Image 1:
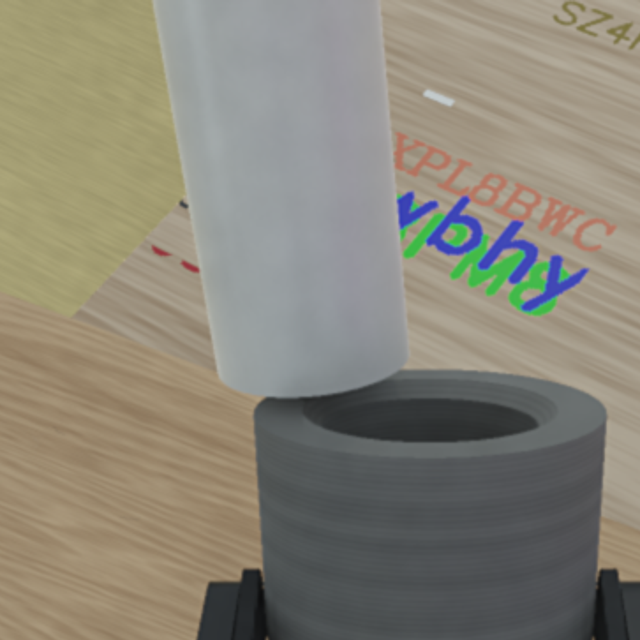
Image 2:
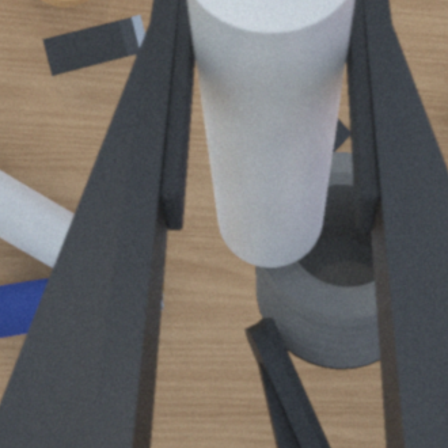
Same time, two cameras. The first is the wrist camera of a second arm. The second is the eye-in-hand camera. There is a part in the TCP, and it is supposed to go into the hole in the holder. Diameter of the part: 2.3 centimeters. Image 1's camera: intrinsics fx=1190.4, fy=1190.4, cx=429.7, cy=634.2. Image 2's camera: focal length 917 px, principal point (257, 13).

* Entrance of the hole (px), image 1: (430, 407)
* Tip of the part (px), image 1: (314, 361)
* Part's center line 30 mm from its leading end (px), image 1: (278, 89)
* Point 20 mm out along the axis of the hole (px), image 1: (430, 223)
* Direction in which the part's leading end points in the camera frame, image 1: [0.07, 0.84, 0.54]
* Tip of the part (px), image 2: (270, 215)
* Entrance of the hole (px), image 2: (345, 229)
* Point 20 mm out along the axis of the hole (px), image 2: (351, 182)
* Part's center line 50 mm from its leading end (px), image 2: (270, 115)
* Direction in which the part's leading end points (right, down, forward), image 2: [0.01, 0.53, 0.85]
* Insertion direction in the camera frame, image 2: [0.01, 0.65, 0.76]
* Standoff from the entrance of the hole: 3.3 mm
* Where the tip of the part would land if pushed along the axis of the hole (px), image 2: (270, 222)
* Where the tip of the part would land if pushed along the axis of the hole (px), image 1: (315, 388)
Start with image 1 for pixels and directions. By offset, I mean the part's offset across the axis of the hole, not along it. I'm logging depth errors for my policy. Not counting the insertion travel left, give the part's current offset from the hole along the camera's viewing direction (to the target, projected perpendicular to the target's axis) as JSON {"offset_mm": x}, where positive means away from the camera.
{"offset_mm": 9.8}
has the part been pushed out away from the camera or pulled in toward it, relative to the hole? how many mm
pushed out away from the camera, 9.8 mm
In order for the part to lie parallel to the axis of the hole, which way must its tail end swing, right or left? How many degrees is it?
Right, 5°
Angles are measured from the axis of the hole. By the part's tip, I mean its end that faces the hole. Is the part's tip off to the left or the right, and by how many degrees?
The right, 5°
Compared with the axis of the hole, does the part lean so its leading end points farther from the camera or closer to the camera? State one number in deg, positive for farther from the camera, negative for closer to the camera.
7
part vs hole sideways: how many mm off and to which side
13.4 mm, left
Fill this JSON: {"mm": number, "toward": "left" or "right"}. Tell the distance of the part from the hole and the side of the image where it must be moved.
{"mm": 13.4, "toward": "right"}
